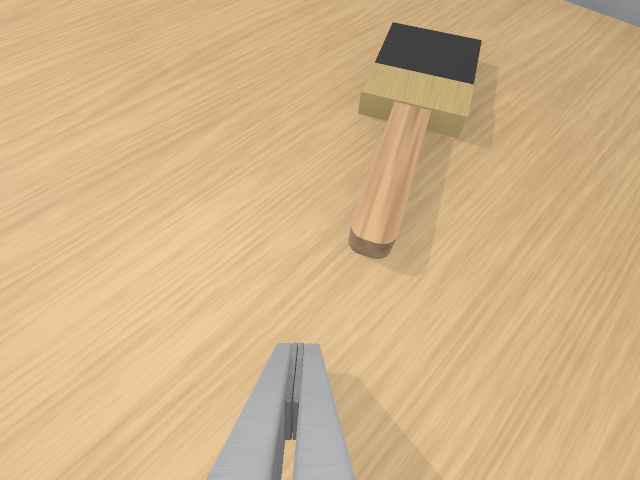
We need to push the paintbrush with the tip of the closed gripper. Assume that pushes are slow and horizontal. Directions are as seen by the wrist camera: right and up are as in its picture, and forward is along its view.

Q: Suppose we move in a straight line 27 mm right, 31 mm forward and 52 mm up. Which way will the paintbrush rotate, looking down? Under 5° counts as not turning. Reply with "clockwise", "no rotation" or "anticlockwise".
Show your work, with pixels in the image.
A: The push goes from (298, 358) to (368, 205).
In the image, it goes mostly up.
The center of mass is at (413, 103).
The push's line passes through the center of mass.
Pushing up, through the center of mass, slides it with almost no turn.
Answer: no rotation

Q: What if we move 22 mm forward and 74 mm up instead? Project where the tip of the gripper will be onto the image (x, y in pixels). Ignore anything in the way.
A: (301, 147)

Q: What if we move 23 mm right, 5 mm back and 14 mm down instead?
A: (371, 410)

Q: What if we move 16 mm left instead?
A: (249, 358)

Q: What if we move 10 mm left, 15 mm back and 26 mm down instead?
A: (257, 471)
